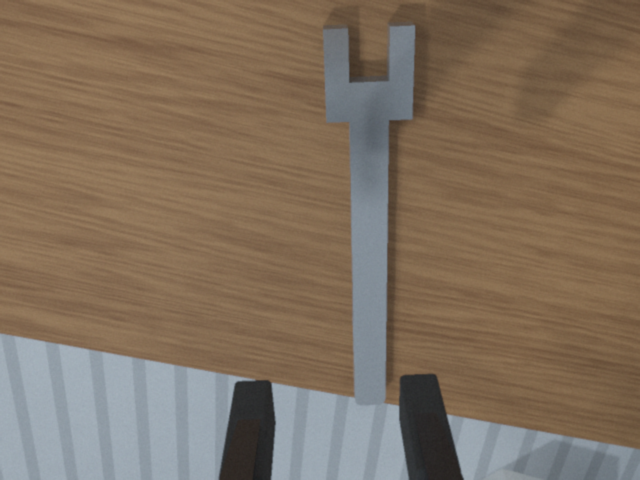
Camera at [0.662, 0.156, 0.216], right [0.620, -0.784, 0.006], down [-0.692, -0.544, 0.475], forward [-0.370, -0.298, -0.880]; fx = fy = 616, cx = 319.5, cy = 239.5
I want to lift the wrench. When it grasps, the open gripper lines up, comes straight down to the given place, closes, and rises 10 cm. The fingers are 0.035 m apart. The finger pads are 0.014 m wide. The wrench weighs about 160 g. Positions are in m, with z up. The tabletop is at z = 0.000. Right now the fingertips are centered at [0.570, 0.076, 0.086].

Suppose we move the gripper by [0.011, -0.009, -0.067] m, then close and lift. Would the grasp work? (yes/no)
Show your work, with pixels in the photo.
Open fingertips: [322, 269] and [416, 265]
Their height above the table: 0.018 m
Way in: clear.
Between the pads: nothing. They close 0.010 m short of it.
Answer: no
